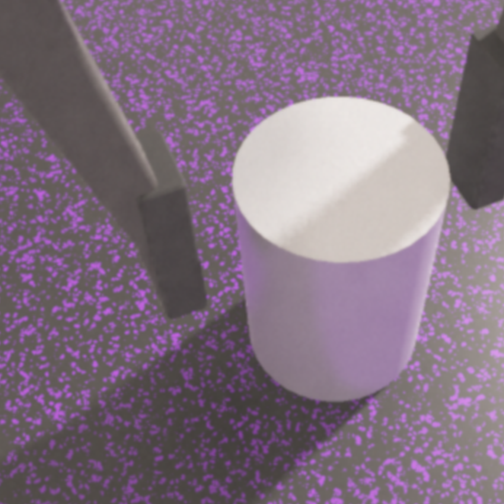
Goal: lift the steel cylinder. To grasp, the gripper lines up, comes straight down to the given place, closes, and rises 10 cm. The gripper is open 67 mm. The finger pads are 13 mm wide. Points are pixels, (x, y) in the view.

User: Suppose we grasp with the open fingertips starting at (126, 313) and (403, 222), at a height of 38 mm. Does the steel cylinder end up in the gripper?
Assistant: No
